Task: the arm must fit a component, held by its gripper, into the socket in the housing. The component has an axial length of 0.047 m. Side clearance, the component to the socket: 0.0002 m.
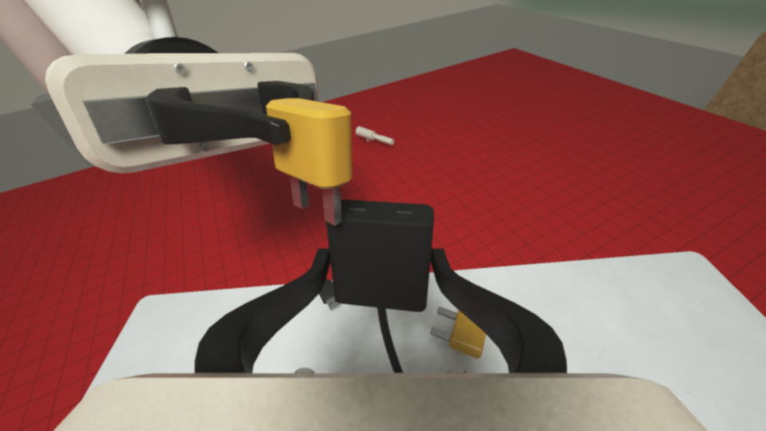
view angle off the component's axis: 62°
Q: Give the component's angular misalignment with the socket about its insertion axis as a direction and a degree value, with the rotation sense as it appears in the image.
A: clockwise 31 deg
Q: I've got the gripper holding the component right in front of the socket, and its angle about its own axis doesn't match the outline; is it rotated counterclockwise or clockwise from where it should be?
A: It's rotated 31° clockwise from where it should be.
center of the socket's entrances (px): (379, 212)
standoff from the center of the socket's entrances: 0.06 cm
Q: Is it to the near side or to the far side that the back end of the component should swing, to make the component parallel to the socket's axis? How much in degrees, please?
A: far side, 1°
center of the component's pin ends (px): (316, 213)
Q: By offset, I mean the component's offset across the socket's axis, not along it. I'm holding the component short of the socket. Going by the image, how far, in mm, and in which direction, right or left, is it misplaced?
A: 28.3 mm, left
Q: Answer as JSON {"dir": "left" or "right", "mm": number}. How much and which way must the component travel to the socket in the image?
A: {"dir": "right", "mm": 28.3}
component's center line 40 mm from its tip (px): (308, 122)
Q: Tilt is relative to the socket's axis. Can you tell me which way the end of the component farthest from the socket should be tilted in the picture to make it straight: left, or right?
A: Left
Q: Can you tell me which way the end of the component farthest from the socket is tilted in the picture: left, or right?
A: Right
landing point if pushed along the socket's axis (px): (316, 215)
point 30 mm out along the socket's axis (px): (378, 147)
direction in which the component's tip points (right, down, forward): [-0.03, 0.88, 0.48]
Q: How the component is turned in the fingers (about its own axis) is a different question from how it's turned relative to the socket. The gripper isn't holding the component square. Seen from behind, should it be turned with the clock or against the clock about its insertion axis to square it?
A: It should be turned with the clock.
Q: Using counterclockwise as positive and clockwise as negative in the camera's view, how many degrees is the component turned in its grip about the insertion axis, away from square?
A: +4°
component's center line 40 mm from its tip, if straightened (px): (304, 122)
